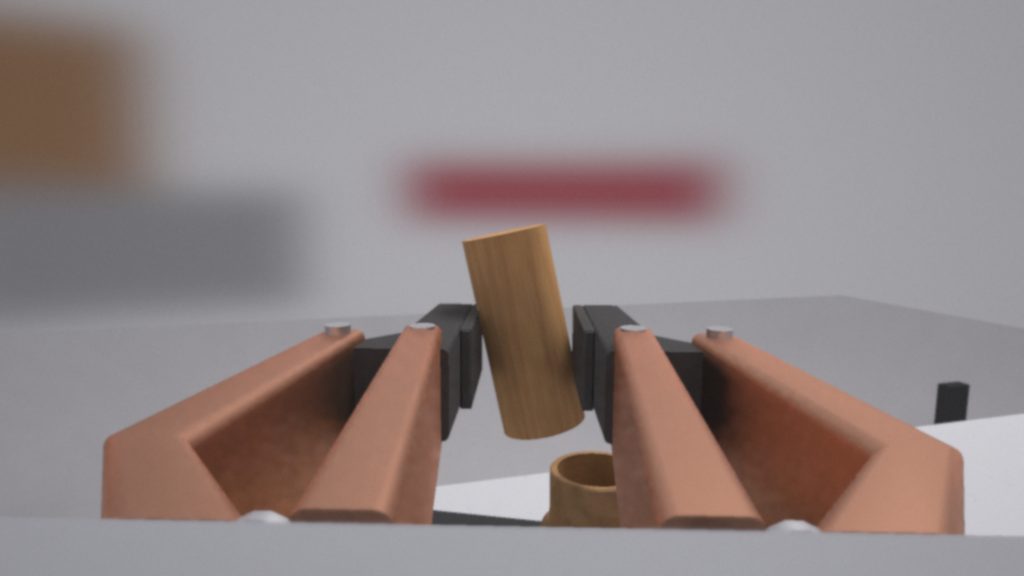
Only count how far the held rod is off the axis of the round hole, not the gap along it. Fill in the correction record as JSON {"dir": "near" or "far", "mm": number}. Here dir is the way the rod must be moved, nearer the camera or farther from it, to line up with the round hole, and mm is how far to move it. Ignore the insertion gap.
{"dir": "far", "mm": 6}

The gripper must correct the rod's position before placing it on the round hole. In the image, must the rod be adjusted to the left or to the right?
To the right

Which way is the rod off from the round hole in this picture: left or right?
left

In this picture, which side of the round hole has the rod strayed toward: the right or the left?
It has strayed toward the left.

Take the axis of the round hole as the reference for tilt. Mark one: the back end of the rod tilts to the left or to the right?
left
